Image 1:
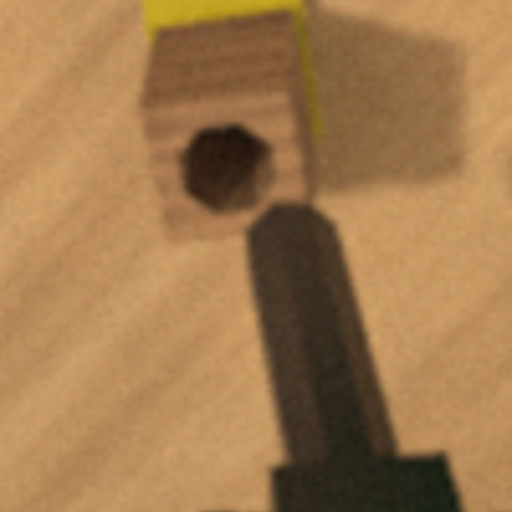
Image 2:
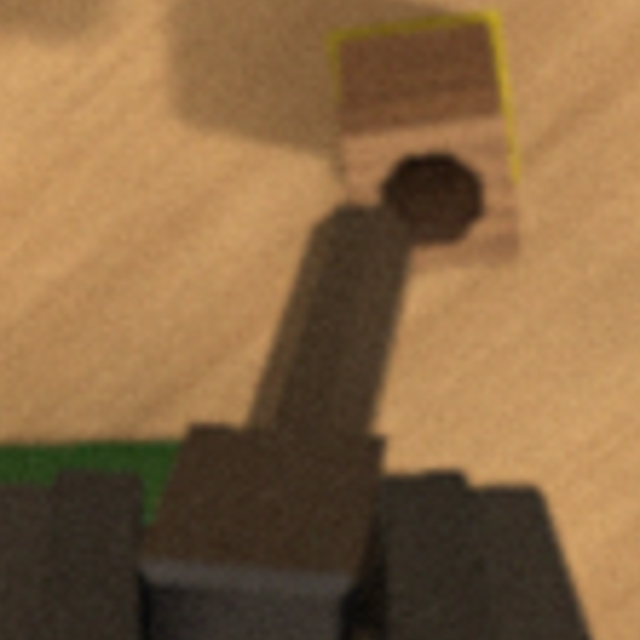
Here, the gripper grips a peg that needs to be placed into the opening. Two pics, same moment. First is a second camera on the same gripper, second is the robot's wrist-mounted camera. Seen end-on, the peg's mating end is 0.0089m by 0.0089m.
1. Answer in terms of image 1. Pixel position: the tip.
(290, 243)

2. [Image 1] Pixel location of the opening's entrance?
(227, 168)

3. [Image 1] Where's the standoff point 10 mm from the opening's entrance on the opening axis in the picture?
(223, 210)

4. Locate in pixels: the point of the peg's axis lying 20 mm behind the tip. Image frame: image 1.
(316, 351)

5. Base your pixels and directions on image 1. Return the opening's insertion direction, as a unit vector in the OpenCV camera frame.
[-0.03, -0.28, 0.96]

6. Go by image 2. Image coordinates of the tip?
(361, 249)

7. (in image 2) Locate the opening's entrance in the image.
(431, 199)

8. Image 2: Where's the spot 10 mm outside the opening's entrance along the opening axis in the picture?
(435, 247)

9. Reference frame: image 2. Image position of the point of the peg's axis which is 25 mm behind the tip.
(325, 377)

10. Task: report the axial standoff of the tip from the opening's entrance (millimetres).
14.0

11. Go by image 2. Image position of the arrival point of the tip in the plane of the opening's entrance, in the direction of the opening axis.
(360, 183)

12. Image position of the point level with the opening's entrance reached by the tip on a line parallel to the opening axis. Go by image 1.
(291, 183)

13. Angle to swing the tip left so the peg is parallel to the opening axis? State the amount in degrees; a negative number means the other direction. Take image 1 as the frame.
-7

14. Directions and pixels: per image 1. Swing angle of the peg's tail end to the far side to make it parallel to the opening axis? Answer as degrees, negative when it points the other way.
-2

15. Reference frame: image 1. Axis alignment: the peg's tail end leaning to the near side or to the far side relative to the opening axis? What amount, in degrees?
2 degrees to the far side

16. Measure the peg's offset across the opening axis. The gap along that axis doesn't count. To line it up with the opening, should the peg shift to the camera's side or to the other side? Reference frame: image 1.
the camera's side

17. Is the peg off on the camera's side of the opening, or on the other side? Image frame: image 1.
the other side

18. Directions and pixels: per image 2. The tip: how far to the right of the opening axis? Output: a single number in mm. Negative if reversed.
-6.5

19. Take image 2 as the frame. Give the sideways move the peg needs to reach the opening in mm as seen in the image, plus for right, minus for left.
+6.5 mm
